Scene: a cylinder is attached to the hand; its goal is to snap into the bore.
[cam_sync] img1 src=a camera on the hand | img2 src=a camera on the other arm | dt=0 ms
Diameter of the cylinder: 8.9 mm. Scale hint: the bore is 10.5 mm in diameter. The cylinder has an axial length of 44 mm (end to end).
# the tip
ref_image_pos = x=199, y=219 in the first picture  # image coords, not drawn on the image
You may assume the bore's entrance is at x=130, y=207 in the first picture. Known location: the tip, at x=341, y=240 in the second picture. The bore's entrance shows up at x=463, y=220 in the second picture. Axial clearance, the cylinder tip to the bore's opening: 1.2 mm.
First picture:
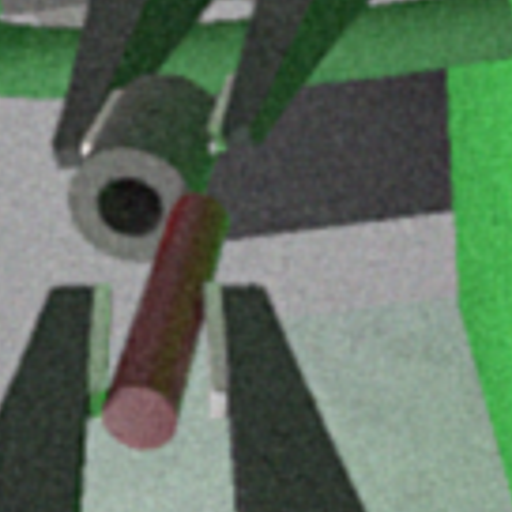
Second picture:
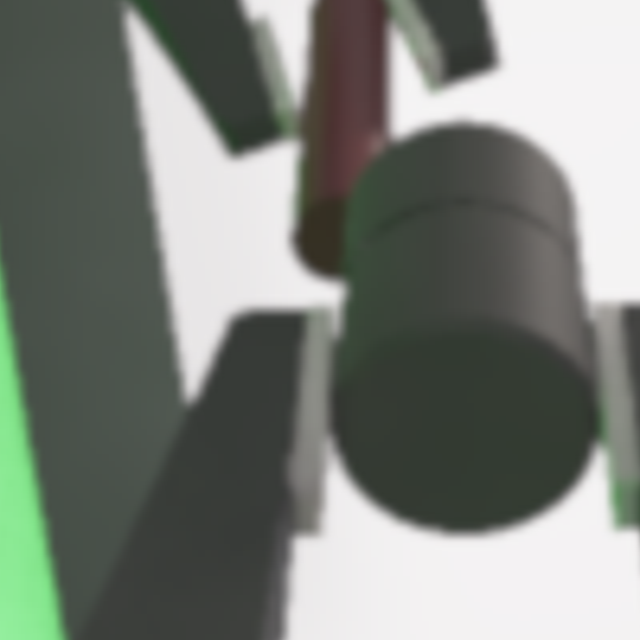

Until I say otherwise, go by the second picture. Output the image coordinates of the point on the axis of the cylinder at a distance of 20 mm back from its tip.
x=346, y=125

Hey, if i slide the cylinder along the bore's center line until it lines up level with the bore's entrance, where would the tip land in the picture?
x=340, y=249

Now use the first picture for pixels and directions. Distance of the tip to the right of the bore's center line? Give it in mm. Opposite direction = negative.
10.0

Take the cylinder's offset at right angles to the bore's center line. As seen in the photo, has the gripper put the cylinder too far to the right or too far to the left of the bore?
It has put it too far to the right.

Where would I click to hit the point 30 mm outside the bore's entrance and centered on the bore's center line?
x=75, y=325

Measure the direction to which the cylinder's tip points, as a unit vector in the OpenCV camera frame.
[0.18, -0.41, 0.89]

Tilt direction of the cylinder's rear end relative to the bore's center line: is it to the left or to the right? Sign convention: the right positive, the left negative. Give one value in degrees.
1

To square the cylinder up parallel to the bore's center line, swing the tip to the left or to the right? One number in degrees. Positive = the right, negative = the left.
1

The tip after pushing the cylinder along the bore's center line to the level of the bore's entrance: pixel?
x=200, y=215

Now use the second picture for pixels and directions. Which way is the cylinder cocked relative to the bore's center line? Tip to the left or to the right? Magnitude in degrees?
1° right
